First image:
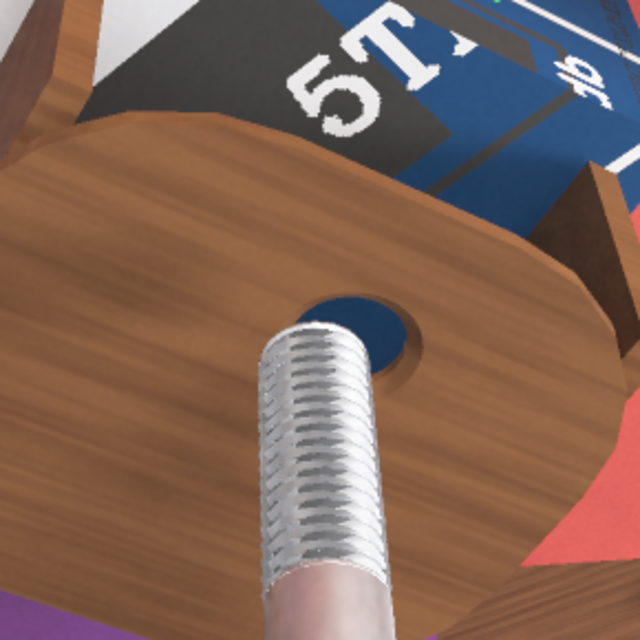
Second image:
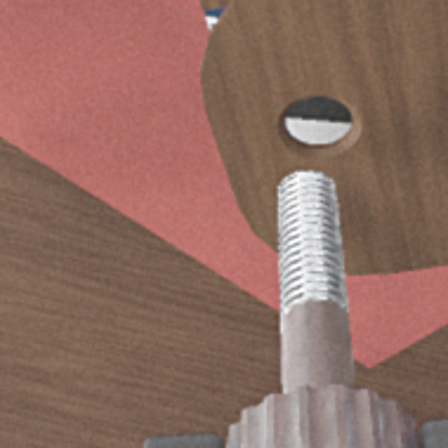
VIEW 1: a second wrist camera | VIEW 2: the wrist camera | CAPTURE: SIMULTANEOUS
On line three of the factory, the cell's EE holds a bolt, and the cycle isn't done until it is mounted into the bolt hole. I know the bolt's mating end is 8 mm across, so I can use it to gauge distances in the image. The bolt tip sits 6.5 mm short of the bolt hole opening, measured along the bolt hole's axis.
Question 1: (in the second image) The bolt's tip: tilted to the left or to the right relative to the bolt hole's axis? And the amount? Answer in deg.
1 deg left
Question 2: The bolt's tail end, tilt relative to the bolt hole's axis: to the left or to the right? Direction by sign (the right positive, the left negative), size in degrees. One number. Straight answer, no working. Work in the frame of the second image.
1
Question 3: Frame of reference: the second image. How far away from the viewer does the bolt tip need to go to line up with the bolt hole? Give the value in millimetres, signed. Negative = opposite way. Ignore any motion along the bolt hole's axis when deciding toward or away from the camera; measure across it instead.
-5.5
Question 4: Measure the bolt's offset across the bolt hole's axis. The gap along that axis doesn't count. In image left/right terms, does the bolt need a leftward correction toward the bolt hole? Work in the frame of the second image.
No
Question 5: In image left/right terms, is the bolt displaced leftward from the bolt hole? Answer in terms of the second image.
Yes
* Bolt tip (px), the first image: (313,359)
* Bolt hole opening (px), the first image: (348,349)
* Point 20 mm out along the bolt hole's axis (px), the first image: (367,555)
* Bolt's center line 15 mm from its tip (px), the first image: (323,524)
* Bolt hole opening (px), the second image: (319,126)
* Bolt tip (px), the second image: (307,190)
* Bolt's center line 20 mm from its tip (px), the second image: (314,314)
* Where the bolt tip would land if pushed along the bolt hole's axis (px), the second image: (306,157)
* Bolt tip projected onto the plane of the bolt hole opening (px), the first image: (309,300)
